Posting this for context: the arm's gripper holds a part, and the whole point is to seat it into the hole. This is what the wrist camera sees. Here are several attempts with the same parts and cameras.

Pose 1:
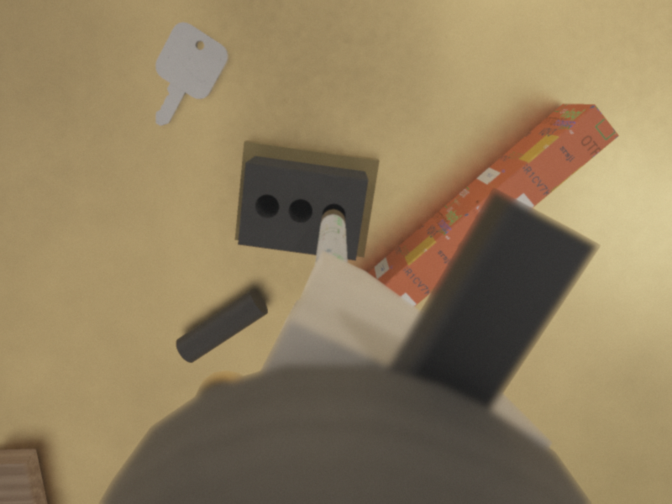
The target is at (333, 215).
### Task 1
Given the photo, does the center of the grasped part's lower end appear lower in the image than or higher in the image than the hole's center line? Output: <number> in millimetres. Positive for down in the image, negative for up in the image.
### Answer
-0.1
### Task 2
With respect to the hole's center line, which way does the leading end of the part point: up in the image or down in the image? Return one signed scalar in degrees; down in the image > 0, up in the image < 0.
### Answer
0
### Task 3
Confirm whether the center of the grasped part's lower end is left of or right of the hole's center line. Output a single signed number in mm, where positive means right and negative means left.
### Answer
-0.2

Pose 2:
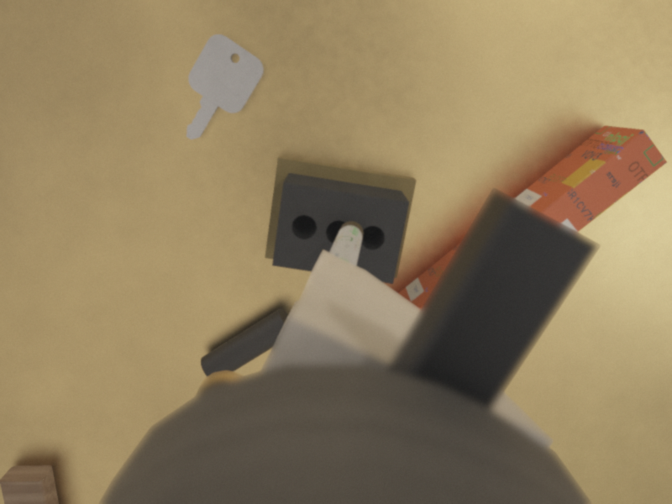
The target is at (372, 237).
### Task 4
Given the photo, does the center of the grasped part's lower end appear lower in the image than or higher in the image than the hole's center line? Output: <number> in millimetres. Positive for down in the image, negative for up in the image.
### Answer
-2.9
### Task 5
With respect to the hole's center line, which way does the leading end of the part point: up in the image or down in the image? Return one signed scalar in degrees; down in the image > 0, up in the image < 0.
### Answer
3
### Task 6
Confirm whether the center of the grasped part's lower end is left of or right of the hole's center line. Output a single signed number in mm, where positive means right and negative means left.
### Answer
-8.7

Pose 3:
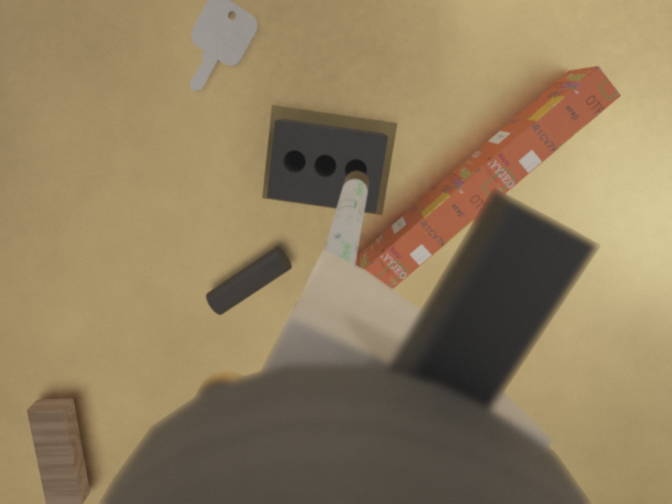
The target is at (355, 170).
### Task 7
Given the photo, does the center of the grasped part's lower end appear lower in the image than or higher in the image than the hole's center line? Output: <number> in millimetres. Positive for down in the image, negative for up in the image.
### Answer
0.1
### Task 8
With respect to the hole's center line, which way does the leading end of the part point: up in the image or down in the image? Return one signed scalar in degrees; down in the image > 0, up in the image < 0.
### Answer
-11
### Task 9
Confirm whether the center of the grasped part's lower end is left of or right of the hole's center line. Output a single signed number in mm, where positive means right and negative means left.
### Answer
-0.1
